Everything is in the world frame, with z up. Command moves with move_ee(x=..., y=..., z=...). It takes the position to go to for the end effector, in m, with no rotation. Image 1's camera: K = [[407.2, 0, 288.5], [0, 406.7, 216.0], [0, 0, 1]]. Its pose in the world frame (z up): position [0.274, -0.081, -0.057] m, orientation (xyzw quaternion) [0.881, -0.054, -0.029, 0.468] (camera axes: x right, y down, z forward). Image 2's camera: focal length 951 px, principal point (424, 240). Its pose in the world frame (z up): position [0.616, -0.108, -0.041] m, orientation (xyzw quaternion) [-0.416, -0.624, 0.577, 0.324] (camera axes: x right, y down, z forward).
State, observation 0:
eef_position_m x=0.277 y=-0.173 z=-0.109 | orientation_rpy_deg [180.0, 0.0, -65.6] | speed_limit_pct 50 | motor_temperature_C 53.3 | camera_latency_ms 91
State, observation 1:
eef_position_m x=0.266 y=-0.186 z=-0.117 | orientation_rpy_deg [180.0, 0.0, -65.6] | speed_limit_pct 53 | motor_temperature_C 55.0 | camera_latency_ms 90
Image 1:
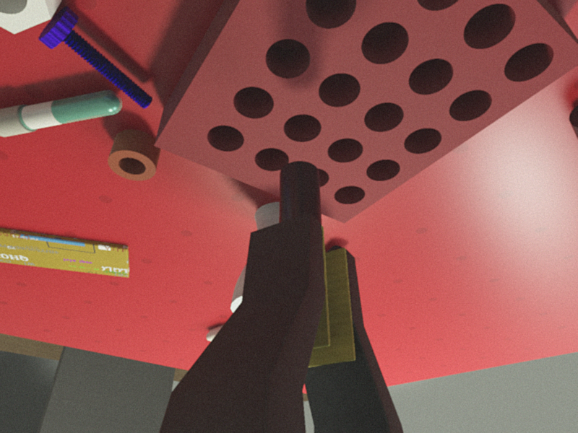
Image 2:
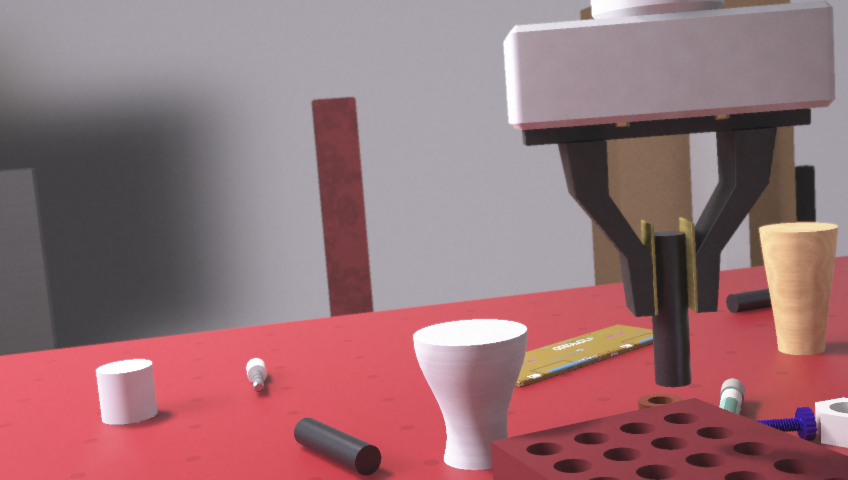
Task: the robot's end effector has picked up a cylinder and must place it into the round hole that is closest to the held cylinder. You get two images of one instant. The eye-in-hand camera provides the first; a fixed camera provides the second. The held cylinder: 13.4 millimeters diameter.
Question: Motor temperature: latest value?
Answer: 55.0 C
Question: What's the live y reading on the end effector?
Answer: -0.186 m
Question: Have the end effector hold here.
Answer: move_ee(x=0.266, y=-0.186, z=-0.117)
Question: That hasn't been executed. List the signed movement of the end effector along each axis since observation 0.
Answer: x=-0.011 y=-0.013 z=-0.008
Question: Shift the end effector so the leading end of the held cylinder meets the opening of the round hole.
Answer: move_ee(x=0.267, y=-0.188, z=-0.141)
